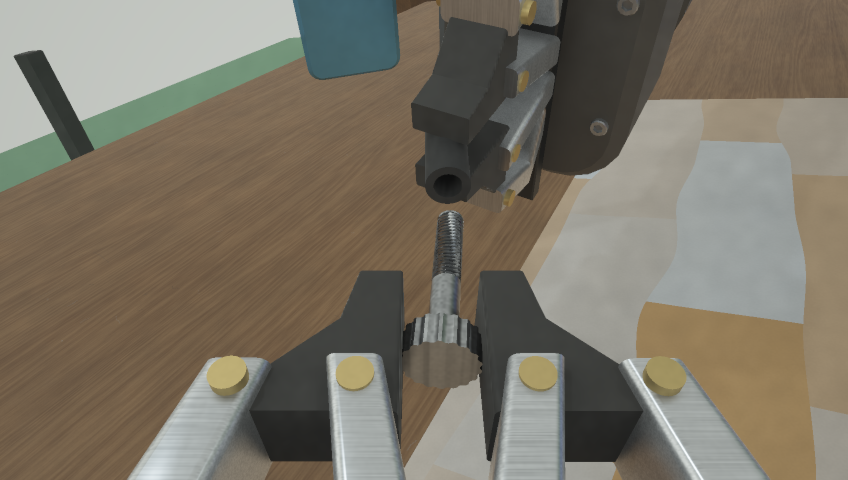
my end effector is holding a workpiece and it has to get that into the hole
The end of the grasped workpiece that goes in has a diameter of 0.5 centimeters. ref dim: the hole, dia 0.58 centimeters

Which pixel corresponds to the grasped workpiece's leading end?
[450, 219]

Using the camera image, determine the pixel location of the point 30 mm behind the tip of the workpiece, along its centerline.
[441, 355]

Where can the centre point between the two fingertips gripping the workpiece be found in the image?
[440, 300]

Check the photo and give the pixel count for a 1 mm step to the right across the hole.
5.0

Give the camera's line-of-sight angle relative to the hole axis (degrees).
37 degrees

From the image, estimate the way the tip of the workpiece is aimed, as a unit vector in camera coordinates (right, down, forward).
[0.08, -0.68, 0.73]

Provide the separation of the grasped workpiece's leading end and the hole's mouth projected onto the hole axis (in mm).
10.3 mm

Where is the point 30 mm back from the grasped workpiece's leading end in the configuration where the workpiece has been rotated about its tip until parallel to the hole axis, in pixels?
[458, 355]

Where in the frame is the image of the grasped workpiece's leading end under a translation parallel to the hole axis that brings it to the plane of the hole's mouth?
[448, 185]

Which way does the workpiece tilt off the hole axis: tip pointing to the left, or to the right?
right

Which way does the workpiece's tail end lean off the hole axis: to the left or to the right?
left
